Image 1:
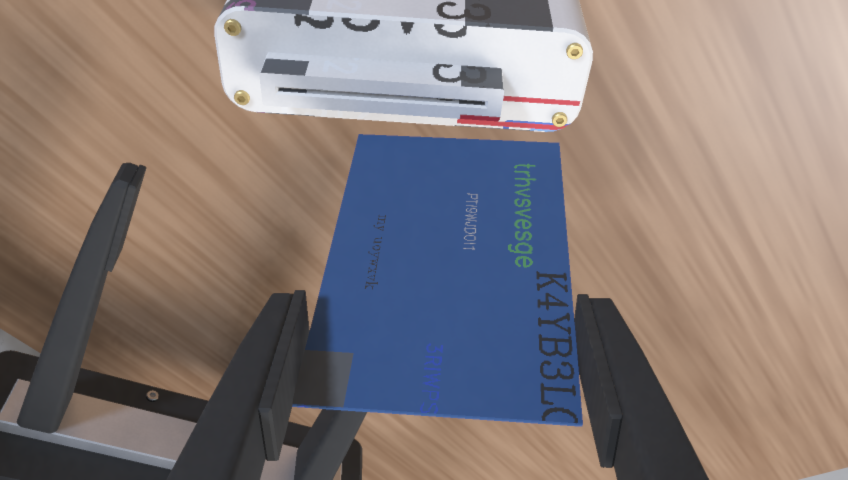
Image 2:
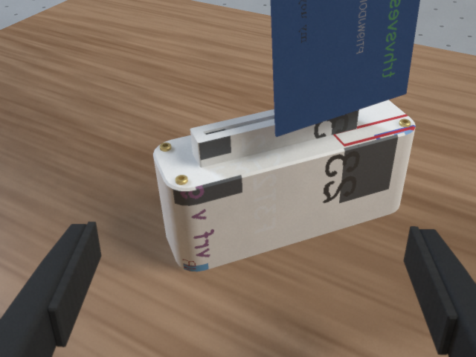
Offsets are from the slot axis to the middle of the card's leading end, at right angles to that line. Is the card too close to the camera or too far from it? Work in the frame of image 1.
Too far

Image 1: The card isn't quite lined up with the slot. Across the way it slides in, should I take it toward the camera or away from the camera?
toward

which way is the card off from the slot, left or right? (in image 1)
right

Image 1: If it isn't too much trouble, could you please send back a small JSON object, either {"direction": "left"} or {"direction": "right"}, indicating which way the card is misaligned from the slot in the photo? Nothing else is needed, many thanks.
{"direction": "right"}

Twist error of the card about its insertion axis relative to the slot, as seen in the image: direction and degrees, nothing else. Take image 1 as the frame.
counterclockwise 4°

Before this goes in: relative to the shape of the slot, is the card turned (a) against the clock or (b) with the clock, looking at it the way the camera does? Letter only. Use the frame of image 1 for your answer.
a

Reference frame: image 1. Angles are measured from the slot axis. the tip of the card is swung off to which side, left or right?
right

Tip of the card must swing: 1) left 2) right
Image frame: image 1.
1
